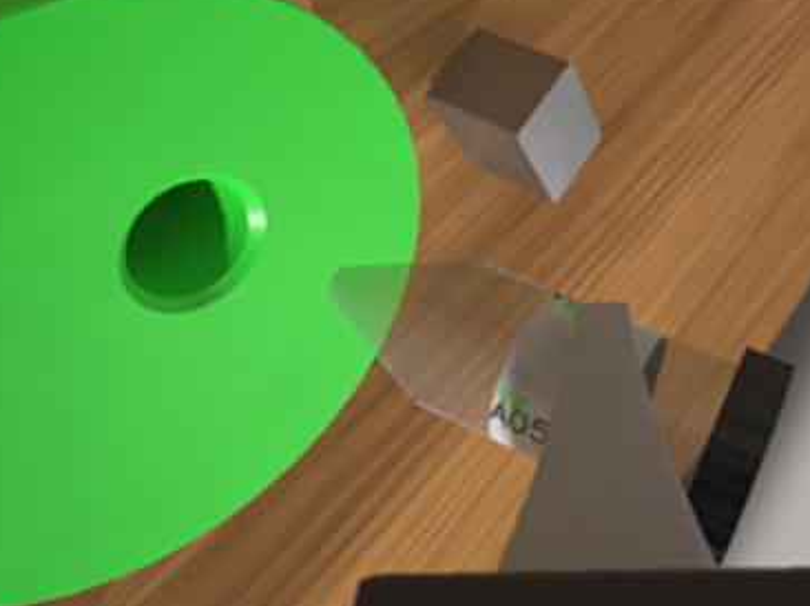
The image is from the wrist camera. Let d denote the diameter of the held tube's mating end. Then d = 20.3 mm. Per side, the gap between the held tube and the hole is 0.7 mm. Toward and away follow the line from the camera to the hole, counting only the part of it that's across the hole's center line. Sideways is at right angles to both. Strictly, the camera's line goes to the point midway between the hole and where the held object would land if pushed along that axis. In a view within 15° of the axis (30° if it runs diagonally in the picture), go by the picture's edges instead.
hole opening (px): x=197, y=244
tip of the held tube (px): x=340, y=283
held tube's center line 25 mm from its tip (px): x=498, y=352
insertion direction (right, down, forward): [-0.82, -0.40, 0.42]
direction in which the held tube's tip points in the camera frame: [-0.90, -0.35, 0.25]
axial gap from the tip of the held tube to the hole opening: 37 mm
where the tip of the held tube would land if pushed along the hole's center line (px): x=180, y=184

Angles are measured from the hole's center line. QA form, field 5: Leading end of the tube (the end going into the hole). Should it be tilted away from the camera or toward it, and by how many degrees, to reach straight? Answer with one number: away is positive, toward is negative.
9°

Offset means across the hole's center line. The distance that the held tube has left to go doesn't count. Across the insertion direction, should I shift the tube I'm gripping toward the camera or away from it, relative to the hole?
I should shift it away from the camera.

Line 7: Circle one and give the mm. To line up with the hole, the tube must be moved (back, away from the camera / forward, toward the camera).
Back, away from the camera, 10 mm

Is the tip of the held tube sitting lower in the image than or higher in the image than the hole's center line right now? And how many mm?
higher, 7 mm

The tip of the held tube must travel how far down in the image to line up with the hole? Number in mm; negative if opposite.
+7

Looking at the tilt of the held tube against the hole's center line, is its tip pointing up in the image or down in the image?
down

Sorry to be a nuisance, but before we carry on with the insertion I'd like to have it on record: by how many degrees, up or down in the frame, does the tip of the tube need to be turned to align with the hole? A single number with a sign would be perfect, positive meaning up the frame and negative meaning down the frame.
+7°
